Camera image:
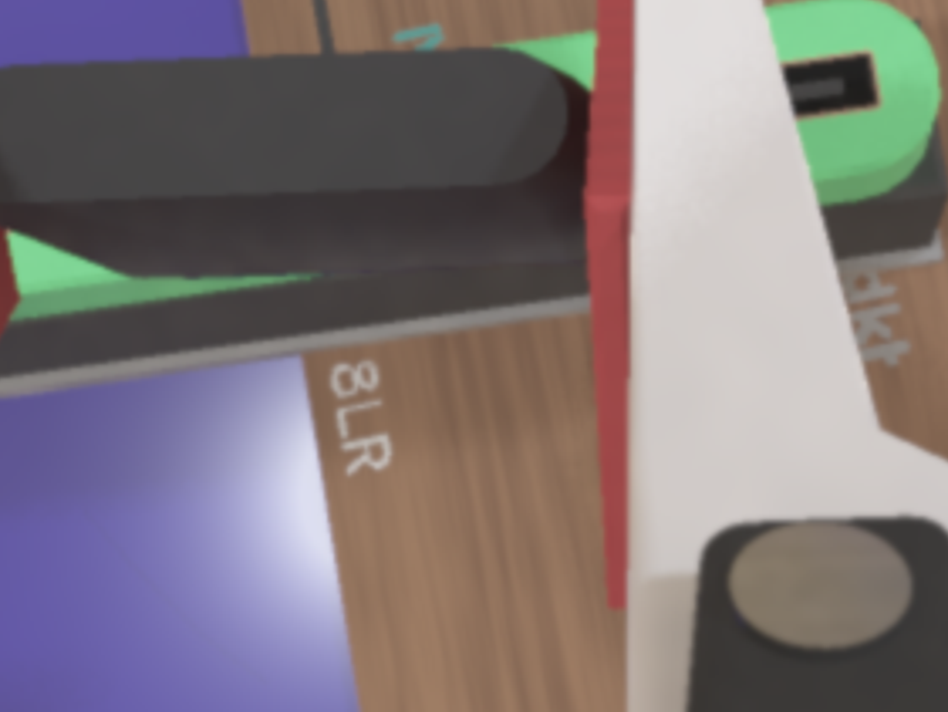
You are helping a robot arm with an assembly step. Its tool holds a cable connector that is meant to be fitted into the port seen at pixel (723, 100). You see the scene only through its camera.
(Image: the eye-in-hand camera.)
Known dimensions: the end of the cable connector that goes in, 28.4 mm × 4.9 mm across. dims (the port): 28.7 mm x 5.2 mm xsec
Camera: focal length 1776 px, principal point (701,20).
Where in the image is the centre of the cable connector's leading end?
(385,238)

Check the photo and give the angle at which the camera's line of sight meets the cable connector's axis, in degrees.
12 deg

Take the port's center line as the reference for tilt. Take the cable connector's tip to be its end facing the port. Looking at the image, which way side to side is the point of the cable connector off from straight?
Left

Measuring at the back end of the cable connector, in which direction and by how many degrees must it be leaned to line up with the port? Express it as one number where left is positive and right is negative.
+4°

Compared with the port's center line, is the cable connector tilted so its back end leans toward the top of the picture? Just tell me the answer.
no

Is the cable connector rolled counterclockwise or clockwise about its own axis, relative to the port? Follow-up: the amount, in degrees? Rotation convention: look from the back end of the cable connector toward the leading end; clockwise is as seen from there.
clockwise, 5 deg

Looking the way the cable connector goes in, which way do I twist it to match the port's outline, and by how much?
Counterclockwise, 5°

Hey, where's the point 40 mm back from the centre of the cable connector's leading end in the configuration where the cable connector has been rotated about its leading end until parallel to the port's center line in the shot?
(195,105)

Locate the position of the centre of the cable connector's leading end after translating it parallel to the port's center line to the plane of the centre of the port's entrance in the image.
(484,307)

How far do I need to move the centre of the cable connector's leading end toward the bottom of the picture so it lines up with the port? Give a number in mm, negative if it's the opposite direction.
-19.2

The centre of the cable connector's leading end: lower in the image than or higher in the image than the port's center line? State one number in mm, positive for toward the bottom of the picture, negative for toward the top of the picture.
19.2

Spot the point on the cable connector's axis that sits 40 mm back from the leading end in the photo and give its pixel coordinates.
(257,125)
